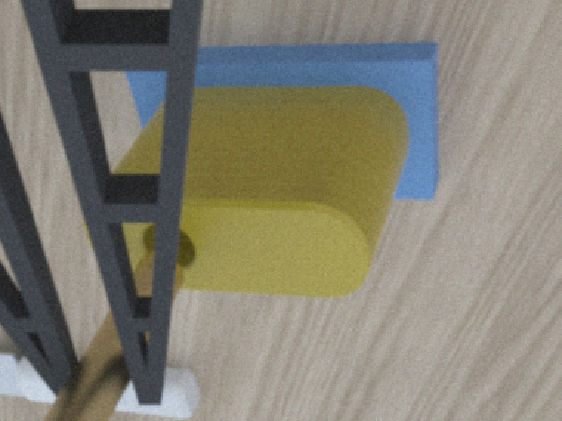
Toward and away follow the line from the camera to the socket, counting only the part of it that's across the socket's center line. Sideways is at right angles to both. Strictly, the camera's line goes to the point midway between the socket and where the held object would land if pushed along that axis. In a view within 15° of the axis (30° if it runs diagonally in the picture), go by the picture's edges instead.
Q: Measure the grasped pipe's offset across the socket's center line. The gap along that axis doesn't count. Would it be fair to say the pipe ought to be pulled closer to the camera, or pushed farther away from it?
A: pulled
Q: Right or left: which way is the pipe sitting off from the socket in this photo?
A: right
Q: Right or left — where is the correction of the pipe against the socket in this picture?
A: Left
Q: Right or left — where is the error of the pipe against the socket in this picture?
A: Right
